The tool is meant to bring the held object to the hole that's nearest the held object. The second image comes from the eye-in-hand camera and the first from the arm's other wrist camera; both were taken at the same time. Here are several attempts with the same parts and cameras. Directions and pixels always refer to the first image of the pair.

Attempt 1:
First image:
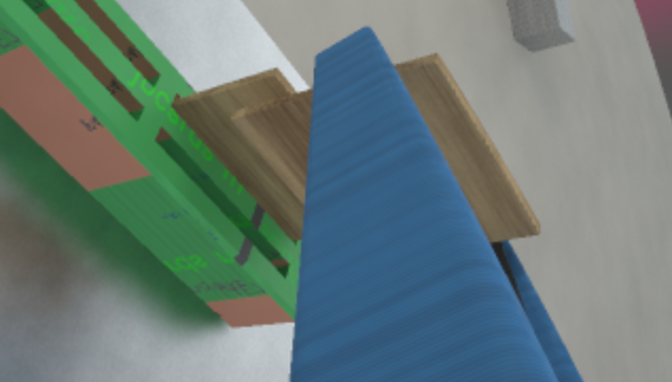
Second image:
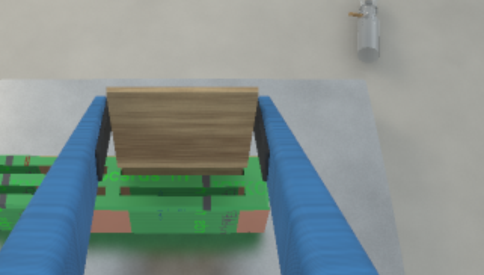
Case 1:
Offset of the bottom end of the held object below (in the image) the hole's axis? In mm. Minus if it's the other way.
0.0
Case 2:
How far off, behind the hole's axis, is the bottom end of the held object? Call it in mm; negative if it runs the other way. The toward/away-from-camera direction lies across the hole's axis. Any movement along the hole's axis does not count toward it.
0.0
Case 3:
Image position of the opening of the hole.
(227, 207)
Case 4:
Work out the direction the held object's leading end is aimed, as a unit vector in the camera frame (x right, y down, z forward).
[-0.74, 0.18, 0.65]

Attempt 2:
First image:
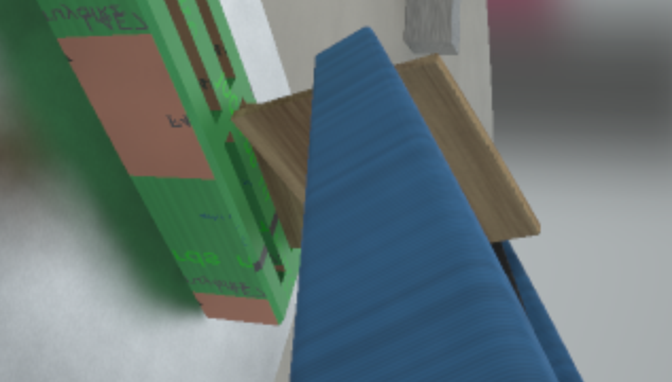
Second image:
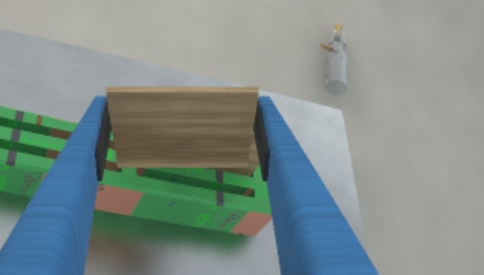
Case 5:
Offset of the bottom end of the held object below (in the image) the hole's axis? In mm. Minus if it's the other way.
-4.9
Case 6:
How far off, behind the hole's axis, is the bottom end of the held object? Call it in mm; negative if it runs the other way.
-9.2
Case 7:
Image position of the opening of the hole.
(258, 214)
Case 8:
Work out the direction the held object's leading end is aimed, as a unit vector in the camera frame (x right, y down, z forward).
[-0.74, 0.18, 0.65]

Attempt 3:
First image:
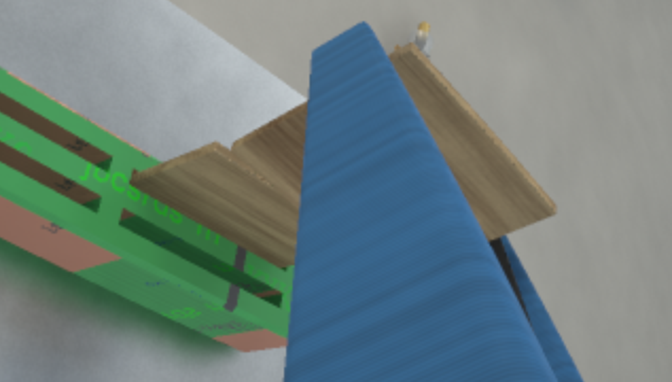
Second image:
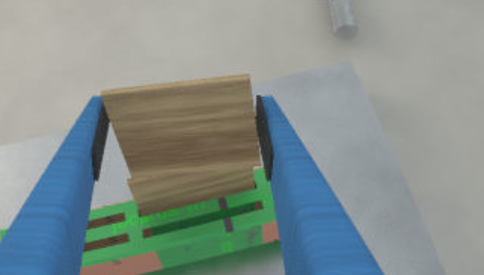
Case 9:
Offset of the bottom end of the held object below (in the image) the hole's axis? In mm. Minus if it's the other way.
-3.4
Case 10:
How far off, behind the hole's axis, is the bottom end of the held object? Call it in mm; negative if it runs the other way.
4.6
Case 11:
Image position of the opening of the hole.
(206, 261)
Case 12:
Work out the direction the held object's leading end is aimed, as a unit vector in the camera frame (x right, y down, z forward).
[-0.66, 0.36, 0.66]
